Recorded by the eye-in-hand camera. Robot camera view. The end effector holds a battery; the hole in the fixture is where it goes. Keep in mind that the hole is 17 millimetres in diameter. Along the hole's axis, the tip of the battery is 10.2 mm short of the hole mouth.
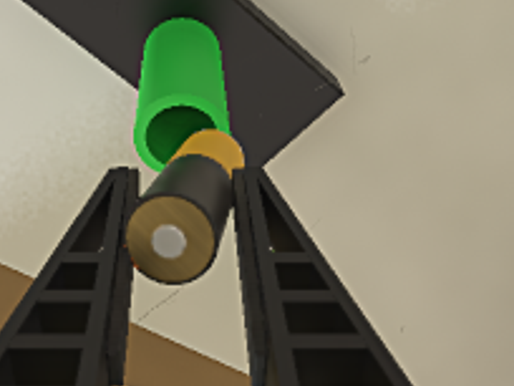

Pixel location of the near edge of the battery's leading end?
(212, 129)
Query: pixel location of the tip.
(211, 161)
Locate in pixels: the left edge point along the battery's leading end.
(179, 161)
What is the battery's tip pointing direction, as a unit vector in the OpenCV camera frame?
[0.18, -0.17, 0.97]
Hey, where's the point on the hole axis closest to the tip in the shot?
(181, 161)
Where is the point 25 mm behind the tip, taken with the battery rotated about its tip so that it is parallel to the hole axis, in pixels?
(216, 233)
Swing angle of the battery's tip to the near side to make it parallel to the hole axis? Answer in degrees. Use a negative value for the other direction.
19
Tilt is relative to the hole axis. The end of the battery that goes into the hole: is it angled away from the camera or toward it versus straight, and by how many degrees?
Away from the camera, 19°
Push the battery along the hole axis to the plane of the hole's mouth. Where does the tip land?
(209, 137)
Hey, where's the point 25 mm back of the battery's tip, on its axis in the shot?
(194, 192)
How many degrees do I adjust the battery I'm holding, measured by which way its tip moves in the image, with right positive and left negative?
-9°
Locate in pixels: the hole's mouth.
(181, 137)
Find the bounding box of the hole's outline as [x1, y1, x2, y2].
[145, 105, 218, 168]
